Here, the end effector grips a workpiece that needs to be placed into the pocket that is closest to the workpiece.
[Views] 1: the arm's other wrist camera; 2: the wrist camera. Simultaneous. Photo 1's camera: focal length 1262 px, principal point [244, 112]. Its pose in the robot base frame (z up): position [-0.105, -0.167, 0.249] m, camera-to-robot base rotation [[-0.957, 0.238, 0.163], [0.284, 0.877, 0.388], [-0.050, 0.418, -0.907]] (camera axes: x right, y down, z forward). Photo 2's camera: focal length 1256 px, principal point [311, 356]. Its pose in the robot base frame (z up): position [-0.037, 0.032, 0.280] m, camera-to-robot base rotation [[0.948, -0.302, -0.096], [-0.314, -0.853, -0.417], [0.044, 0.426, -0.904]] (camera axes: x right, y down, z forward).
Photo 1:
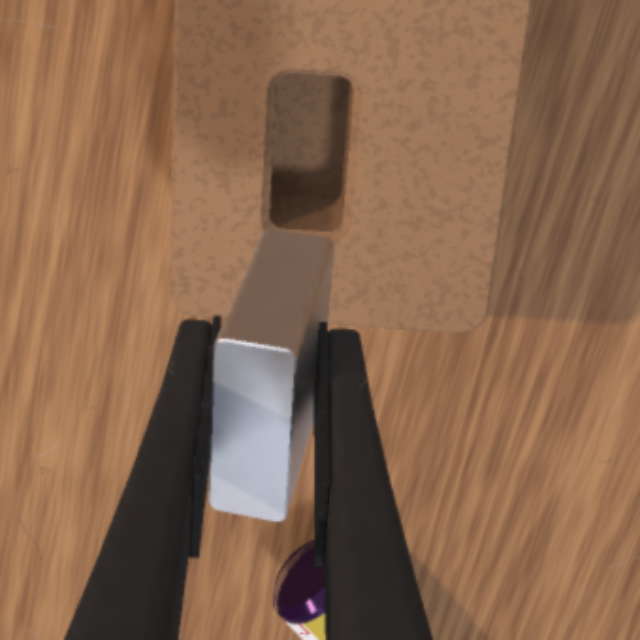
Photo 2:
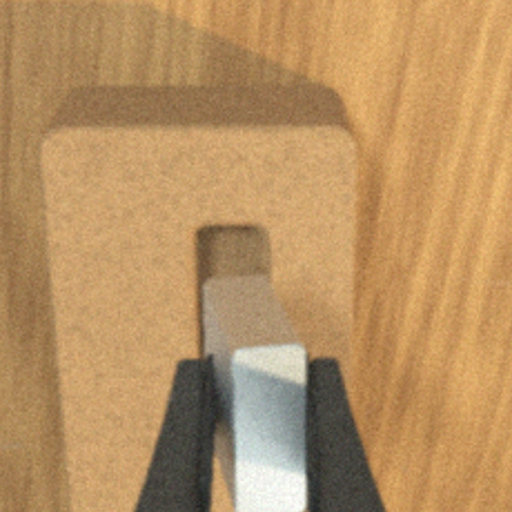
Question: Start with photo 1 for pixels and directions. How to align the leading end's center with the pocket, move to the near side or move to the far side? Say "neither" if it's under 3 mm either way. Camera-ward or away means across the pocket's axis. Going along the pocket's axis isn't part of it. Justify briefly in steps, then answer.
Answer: Photo 1: leading end at [293, 312], pocket at [310, 158]
Photo 2: leading end at [237, 355], pocket at [229, 302]
Let g be the gap along the axis, d the offset away from photo 1's camera, and s the offset to the right in photo 1
s ≈ -2.5 mm
In photo 1 it looks 24.9 mm out along the axis: 0.45 g + 0.89 d + 0.01 s = 24.9
In photo 2 it looks 9.5 mm out along the axis: 0.39 g - 0.92 d + 0.09 s = 9.5
Solving: g = 41.5 mm, d = 7.0 mm
Answer: near side
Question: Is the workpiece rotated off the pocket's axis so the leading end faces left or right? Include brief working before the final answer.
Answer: Leading end at [293, 312]
30 mm back along its center line: [252, 430]
If it were straight, that would be at [289, 433]
The difference has a component of 38.0 px left
At about 7.14 px/mm, that's 38.0 / 7.14 = 5.3 mm
Its back end leans asin(5.3 / 30) = 10° that way, so its leading end points right
Answer: right
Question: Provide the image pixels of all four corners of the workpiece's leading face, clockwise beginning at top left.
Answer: [262, 226], [335, 237], [322, 395], [254, 383]
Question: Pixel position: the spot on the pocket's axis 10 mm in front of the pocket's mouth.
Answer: [310, 183]
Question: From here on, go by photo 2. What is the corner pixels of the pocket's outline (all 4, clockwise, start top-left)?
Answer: [192, 228], [262, 227], [264, 372], [197, 373]
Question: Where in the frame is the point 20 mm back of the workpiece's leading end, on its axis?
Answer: [257, 405]
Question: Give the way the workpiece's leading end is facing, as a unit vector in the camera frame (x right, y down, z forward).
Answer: [-0.22, -0.41, 0.89]
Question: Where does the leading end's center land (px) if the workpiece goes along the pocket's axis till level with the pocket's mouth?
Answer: [239, 270]
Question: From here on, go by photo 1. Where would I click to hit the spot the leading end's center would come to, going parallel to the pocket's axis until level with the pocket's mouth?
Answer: [296, 190]
